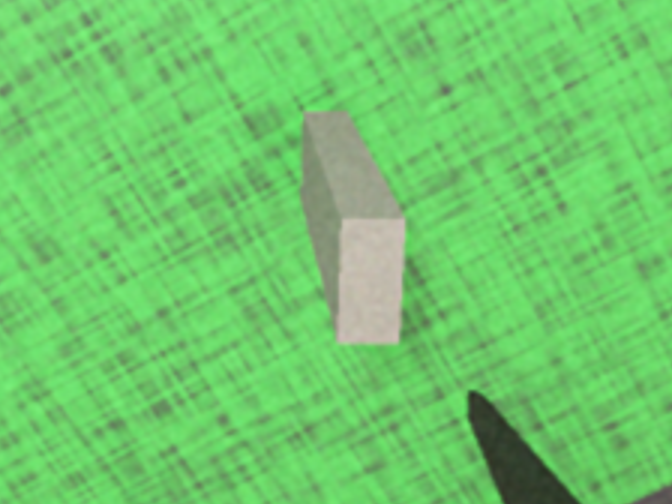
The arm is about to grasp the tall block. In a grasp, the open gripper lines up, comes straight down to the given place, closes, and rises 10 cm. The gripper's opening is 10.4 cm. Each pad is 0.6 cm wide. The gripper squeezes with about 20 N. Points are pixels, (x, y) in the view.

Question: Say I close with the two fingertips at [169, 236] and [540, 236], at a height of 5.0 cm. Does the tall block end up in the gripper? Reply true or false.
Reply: true
